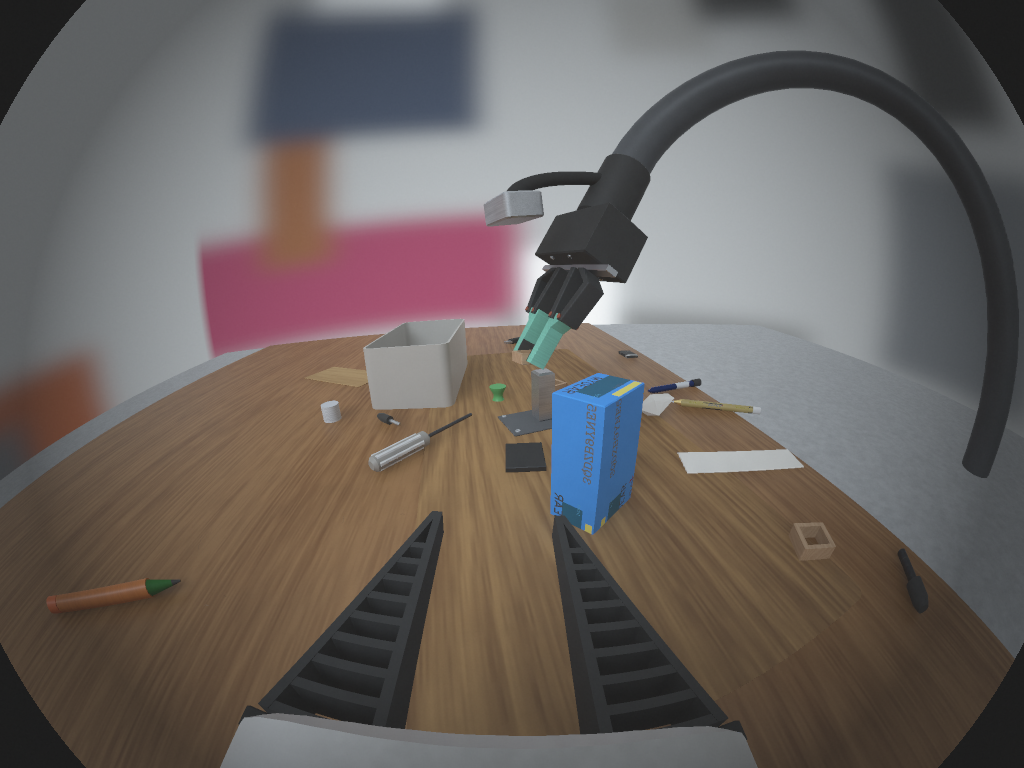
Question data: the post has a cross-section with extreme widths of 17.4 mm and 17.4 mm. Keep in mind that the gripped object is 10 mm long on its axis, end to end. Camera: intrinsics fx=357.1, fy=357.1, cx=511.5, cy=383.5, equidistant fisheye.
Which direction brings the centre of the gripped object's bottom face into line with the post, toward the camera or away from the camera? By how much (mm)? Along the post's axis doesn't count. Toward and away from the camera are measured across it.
Can't tell exactly from this view: somewhere between 4.0 mm toward and 11.0 mm away. A closer look or another angle would help.

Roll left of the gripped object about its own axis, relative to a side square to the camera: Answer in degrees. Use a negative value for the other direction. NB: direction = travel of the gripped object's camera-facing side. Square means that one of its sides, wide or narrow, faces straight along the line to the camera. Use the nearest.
-24.0

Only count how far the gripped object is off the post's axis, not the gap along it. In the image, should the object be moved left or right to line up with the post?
Right

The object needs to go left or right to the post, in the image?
Right

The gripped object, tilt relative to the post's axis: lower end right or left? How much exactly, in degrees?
1.2° left

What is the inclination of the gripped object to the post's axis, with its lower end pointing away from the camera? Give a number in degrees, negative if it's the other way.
-5.1
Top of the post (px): [542, 370]
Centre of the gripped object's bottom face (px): [528, 362]
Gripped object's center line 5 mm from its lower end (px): [528, 356]
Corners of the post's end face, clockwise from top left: [533, 370], [545, 368], [552, 371], [539, 373]
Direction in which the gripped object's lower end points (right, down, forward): [0.01, 0.97, 0.23]
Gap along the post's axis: 10.4 mm
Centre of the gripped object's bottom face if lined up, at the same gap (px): [542, 360]
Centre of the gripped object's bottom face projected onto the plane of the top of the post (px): [528, 372]
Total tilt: 5.2°
